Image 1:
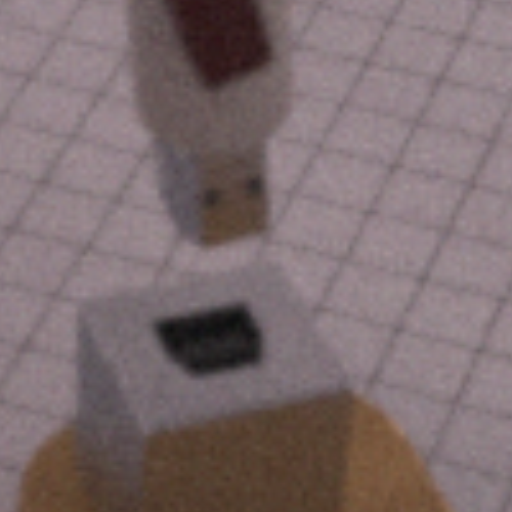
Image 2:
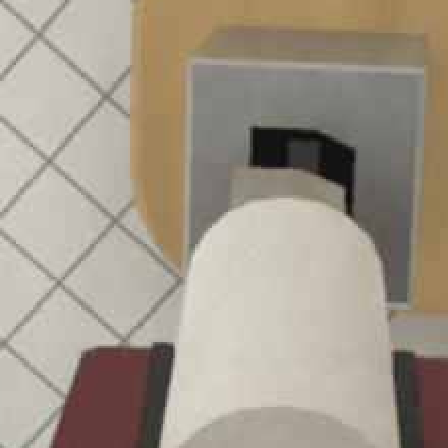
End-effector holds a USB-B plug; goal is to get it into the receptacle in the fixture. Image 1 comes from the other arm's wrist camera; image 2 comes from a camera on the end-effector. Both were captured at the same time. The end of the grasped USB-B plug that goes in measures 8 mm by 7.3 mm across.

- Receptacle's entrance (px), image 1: (213, 341)
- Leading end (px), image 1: (220, 213)
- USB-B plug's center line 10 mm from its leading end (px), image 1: (215, 123)
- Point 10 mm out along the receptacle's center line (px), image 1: (217, 248)
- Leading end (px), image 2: (287, 225)
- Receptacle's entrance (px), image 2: (301, 185)
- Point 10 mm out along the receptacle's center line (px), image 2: (291, 215)
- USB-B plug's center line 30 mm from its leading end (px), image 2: (281, 414)
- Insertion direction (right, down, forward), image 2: [0.11, -0.28, 0.95]
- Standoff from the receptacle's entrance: 14 mm
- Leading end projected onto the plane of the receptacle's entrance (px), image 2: (301, 183)
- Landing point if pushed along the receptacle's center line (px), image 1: (214, 340)

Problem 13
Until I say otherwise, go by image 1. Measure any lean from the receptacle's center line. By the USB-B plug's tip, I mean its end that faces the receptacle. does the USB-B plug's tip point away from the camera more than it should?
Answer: yes

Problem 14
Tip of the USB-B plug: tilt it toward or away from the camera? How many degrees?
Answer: Toward, 6°

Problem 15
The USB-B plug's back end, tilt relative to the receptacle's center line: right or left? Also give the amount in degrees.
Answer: Left, 4°

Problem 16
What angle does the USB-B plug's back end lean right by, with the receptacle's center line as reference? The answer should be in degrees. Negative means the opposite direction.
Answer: -4
